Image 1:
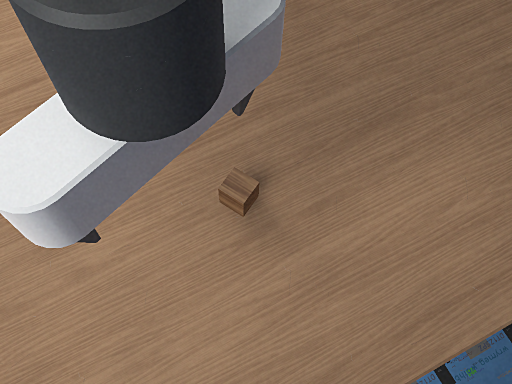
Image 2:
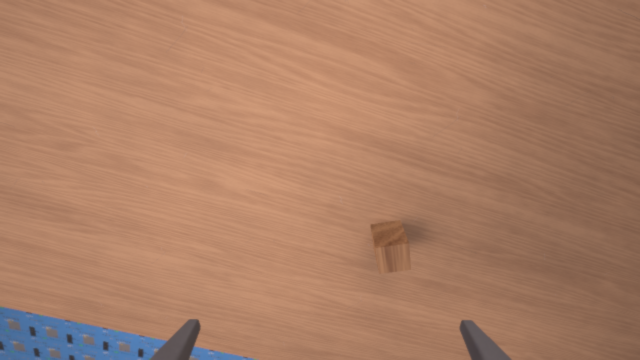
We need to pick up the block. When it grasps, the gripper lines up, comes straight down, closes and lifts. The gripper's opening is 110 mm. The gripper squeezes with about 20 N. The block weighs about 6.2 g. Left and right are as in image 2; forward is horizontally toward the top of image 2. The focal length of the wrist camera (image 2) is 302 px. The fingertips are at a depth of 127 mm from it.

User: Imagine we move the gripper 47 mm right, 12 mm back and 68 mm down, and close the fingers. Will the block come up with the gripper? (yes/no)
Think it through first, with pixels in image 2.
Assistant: Open fingertips: (315, 244) and (489, 243)
Their height above the table: 15 mm
Way in: clear.
The fingers overlap it by 10 mm from their tips.
Width at the pads: 20 mm
Once gripped, the pads press on it head-on.
Weight: about 6.2 g
Center of mass: (389, 246), 4 mm horizontally from the middle of where it's gripped
The pads can hold that.
Answer: yes

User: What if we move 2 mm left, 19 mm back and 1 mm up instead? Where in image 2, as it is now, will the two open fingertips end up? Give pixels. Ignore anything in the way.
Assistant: (202, 354) and (449, 355)

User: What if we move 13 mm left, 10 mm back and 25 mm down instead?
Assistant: (197, 293) and (411, 293)
